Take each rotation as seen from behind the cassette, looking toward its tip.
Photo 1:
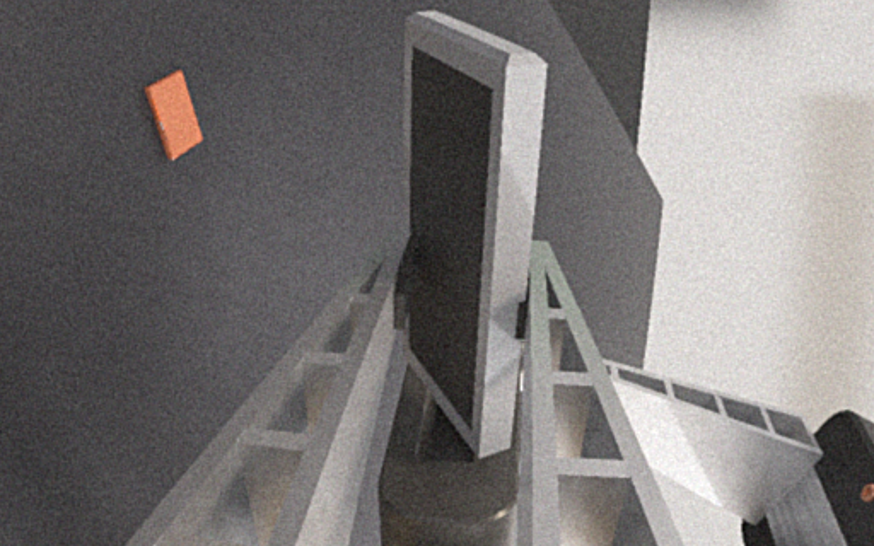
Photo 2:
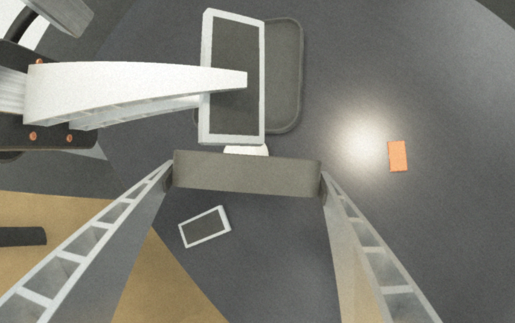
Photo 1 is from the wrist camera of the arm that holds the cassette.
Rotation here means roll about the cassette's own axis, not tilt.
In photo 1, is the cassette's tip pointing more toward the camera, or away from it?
Away
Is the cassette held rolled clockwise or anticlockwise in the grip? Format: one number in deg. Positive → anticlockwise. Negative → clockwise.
32
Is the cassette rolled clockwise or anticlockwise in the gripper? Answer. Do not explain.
Anticlockwise
